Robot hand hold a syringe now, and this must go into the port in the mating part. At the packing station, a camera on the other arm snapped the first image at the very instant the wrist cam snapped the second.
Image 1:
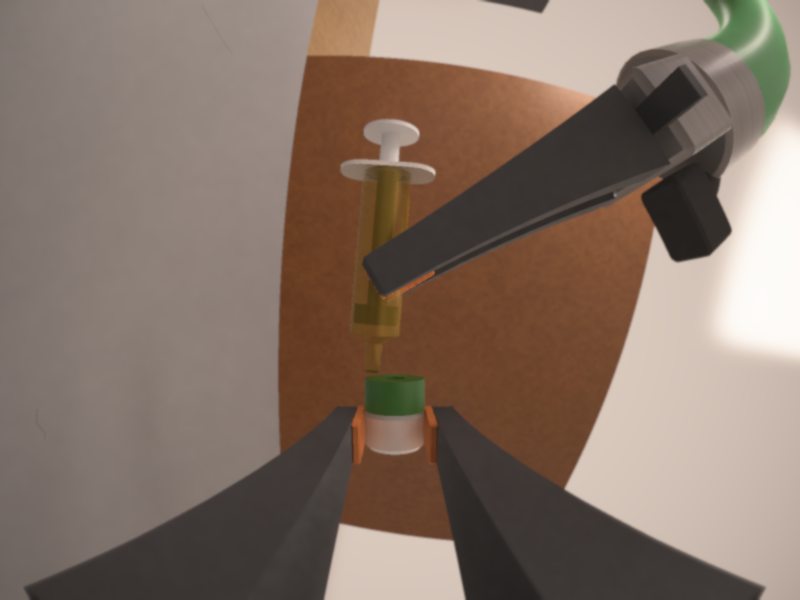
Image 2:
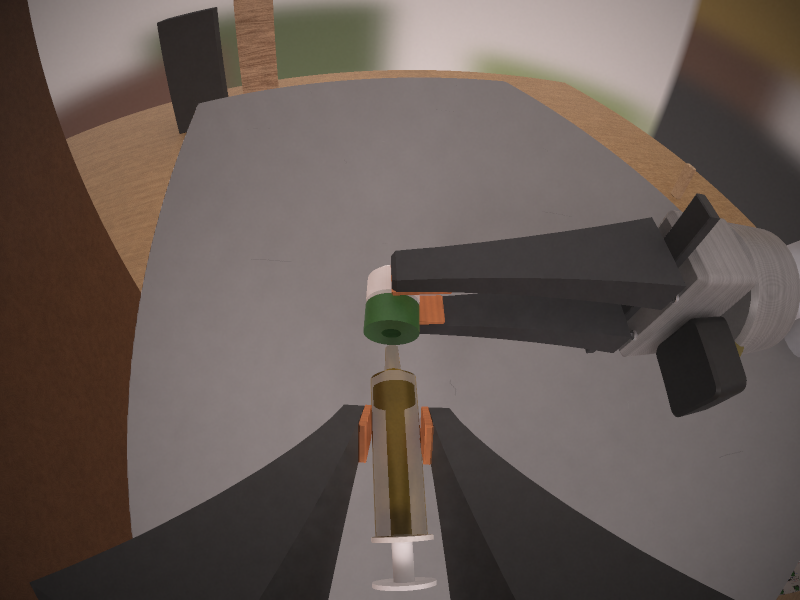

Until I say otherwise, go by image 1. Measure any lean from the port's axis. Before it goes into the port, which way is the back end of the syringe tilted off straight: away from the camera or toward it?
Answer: The back end is tilted 5° toward the camera.
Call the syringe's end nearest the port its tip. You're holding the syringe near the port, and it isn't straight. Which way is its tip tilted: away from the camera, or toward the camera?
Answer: away
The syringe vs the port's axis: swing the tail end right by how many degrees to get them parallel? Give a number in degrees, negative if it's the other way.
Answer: -4
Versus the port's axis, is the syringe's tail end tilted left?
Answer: No
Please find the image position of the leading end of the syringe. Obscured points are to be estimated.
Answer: (371, 371)
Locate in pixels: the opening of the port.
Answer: (394, 378)
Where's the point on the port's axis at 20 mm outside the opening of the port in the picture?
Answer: (394, 318)
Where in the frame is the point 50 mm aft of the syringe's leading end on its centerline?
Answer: (383, 221)
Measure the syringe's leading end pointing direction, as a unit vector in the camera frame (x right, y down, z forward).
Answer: [-0.08, 1.00, 0.01]
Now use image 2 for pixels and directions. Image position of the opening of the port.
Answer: (391, 333)
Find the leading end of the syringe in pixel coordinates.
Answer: (391, 347)
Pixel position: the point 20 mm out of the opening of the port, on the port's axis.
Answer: (389, 387)
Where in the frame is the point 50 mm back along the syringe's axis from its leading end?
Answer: (398, 484)
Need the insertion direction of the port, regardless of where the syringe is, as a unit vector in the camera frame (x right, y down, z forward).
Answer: [0.03, -0.86, 0.51]
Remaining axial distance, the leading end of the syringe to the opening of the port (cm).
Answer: 0.22 cm
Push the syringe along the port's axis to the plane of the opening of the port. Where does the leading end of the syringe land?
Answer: (391, 342)
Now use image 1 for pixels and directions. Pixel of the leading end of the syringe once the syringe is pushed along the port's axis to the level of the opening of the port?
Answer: (371, 378)
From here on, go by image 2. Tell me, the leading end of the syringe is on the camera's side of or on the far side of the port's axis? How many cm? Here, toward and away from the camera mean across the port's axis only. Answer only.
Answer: Far side, 0.76 cm
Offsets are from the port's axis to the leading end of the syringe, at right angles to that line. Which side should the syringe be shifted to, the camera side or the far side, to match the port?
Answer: The camera side, 7.6 mm.
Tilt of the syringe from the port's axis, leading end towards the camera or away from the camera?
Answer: Away
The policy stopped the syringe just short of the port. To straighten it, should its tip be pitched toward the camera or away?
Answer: Its tip should be pitched toward the camera.
